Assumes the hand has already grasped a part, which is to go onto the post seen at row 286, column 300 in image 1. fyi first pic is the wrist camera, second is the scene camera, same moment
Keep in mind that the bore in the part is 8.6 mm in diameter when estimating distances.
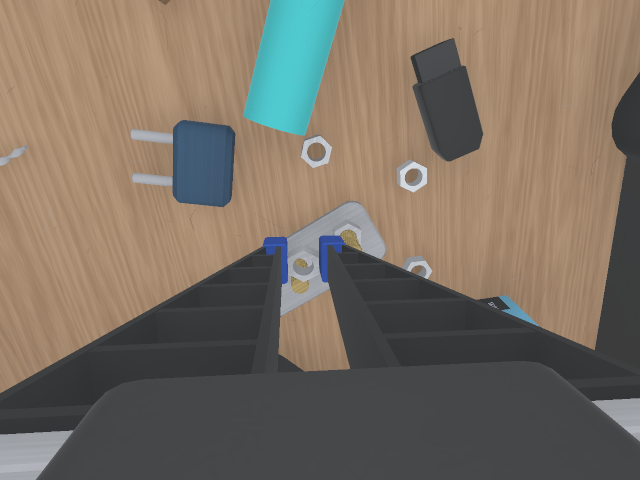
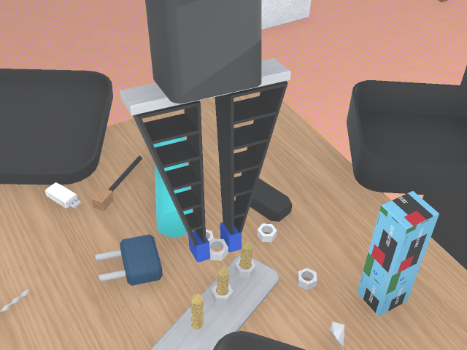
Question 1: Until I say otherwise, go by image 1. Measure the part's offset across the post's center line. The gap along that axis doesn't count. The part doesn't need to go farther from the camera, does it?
Yes, it does.
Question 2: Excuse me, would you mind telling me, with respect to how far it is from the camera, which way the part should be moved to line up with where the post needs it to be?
Farther from the camera
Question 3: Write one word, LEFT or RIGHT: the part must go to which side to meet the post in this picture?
LEFT
